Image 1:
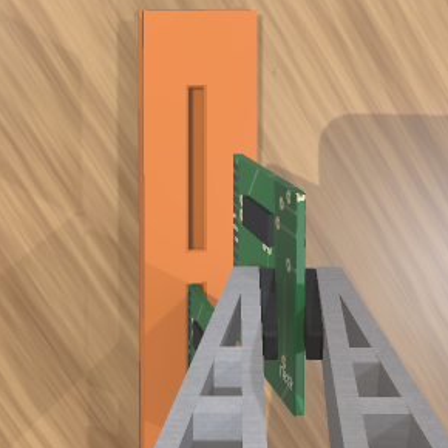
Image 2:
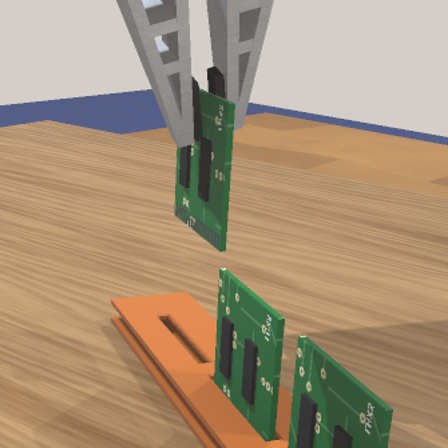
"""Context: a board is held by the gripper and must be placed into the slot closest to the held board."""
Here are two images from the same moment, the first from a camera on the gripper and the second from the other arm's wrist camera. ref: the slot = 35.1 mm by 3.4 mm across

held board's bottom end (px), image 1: (237, 244)
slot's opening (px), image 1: (196, 169)
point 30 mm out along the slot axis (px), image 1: (231, 199)
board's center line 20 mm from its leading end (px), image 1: (270, 276)
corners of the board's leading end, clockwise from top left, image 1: (233, 153), (241, 153), (240, 333), (232, 334)
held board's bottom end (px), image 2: (198, 232)
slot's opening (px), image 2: (182, 336)
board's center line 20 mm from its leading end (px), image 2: (202, 153)
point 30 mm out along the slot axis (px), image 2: (186, 232)
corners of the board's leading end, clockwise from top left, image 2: (174, 215), (179, 215), (225, 251), (219, 252)
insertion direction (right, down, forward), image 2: [-0.04, 0.90, 0.44]
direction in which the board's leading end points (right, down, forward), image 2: [-0.05, 0.90, 0.43]
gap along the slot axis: 32.2 mm
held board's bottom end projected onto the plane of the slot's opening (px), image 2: (194, 347)
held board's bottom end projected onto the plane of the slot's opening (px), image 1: (198, 205)

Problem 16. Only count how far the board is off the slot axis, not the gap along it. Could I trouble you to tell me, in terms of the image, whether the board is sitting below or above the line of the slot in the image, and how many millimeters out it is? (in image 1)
Below, 7.8 mm

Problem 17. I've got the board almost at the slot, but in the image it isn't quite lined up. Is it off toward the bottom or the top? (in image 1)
bottom

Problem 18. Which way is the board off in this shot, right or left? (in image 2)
It's off to the right.
